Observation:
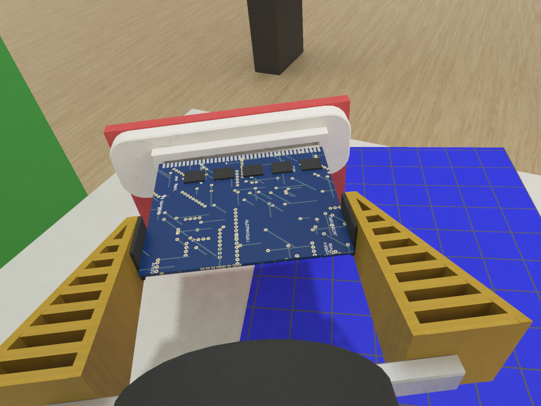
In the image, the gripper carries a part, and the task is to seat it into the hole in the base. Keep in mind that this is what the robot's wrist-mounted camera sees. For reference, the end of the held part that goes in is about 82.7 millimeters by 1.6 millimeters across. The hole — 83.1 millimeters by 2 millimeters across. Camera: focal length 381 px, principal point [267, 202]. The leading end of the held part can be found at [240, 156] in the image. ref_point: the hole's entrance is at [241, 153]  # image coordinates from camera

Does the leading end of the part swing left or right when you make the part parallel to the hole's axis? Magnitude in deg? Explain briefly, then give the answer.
Leading end at [240, 156]
50 mm back along its center line: [245, 230]
If it were straight, that would be at [245, 227]
The difference has a component of 0.9 px left
At about 2.43 px/mm, that's 0.9 / 2.43 = 0.4 mm
Its rear end leans asin(0.4 / 50) = 0° that way
So: 0°
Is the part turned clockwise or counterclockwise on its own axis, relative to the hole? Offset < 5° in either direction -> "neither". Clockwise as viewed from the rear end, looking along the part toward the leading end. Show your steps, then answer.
Across its leading end, its midline runs from [163, 164] to [318, 148]
Matched to the hole, that would run from [163, 165] to [318, 146]
So it's rolled about 1° clockwise
So: neither
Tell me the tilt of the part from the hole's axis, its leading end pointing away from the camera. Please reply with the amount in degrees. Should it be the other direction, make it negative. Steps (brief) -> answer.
Leading end at [240, 156]
50 mm back along its center line: [245, 230]
If it were straight, that would be at [245, 227]
The difference has a component of 3.3 px away from the camera
At about 1.68 px/mm, that's 3.3 / 1.68 = 2.0 mm
Its rear end leans asin(2.0 / 50) = 2° that way, so its leading end points towards the camera
So: -2
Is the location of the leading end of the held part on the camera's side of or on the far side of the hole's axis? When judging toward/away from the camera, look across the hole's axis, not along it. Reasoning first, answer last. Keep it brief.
Leading end at [240, 156], hole at [241, 153]
Gap along the axis ≈ 9.1 mm
Pushed straight in, it lands at [240, 146]
Its miss has a component of 7.8 px towards the camera
Scale that way ≈ 1.58 px/mm
Offset = 7.8 / 1.58 = 4.9 mm
So: Camera's side
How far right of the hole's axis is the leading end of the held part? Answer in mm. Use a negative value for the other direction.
-0.3
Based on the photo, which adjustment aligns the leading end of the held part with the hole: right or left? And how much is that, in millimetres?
Right, 0.3 mm
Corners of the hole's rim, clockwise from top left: [166, 161], [315, 142], [315, 145], [167, 164]
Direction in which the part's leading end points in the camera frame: [-0.08, -0.70, 0.71]
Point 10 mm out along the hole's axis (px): [242, 165]
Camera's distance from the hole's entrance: 20.5 cm
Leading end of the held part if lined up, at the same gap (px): [242, 164]
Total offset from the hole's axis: 5.0 mm
